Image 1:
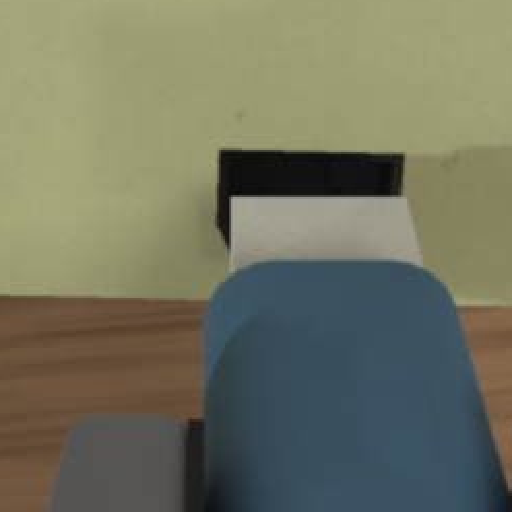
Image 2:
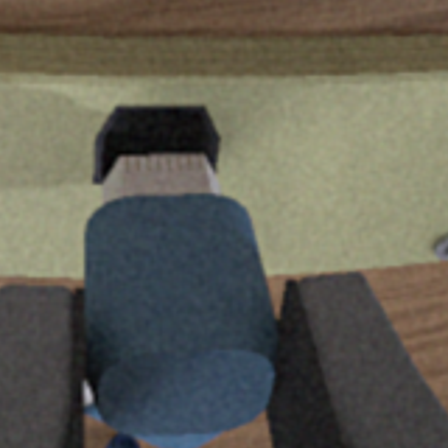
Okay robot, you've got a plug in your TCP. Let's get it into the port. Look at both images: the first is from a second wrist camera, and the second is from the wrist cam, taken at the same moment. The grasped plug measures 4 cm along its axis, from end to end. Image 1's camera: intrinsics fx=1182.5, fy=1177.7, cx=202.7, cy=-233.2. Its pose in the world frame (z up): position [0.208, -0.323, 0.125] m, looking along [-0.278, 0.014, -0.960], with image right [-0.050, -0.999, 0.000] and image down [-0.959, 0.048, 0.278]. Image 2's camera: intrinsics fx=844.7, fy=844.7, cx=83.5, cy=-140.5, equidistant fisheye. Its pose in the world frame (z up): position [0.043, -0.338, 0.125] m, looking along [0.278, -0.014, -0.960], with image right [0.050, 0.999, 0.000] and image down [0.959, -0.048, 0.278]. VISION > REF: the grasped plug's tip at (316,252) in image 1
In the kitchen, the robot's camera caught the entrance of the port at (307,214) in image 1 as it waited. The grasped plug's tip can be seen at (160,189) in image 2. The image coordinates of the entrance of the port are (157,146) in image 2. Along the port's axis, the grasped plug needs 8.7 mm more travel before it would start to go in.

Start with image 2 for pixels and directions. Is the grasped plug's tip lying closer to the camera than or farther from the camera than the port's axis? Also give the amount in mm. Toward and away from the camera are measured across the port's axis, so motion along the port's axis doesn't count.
farther, 2.0 mm
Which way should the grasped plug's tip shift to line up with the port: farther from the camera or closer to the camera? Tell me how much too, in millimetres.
closer, 2.0 mm
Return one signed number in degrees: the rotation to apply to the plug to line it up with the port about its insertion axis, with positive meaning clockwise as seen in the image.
2
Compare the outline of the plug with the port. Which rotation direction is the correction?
Clockwise
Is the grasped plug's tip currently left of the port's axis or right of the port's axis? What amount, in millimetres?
left, 0.4 mm
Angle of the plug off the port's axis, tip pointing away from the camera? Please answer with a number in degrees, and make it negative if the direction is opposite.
0
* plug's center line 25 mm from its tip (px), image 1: (344,456)
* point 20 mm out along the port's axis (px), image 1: (325,350)
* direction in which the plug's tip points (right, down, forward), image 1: [0.00, -0.28, 0.96]
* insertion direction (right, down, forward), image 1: [0.00, -0.28, 0.96]
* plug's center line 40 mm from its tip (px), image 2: (185,394)
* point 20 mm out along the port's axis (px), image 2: (168,227)
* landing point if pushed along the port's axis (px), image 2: (156,156)
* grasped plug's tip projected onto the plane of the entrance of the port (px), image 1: (309,198)
